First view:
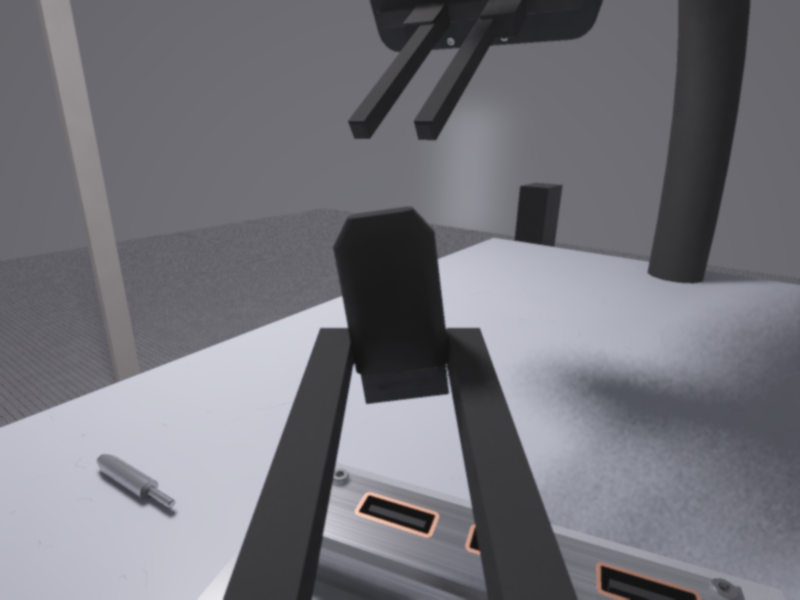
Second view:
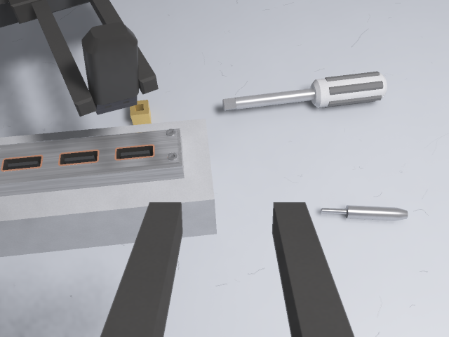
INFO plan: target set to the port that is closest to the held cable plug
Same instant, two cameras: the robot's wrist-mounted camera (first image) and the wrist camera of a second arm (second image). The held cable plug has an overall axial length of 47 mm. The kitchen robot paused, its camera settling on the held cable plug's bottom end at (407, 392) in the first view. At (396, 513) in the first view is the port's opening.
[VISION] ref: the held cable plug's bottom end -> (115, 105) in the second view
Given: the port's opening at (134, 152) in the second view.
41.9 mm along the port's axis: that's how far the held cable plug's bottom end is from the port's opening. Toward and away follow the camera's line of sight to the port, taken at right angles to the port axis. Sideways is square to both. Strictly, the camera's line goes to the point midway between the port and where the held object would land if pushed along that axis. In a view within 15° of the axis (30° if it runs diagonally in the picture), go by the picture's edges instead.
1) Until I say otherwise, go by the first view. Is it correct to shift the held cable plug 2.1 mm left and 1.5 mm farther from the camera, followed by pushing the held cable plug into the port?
No. Swing the held cable plug's top 9° right, pivoting on its leading end. Twist it 21° clockwise, as seen from its top. Then make that move, and push it straight in.
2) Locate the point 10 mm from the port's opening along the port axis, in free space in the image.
(397, 486)
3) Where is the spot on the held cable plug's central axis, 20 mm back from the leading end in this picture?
(396, 321)
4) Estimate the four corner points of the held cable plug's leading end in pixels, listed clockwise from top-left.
(367, 390), (447, 380), (449, 394), (365, 405)
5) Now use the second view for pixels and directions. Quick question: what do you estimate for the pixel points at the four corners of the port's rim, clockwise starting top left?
(116, 148), (152, 145), (153, 155), (116, 159)
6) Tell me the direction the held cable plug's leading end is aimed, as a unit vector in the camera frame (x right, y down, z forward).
[-0.15, 0.57, 0.81]
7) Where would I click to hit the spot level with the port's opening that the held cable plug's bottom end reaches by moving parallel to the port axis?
(130, 151)
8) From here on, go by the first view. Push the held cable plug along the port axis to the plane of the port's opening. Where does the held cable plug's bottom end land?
(403, 517)
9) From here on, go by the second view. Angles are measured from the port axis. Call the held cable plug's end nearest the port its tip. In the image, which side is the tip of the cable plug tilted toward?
Left
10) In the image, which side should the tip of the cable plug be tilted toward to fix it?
Right
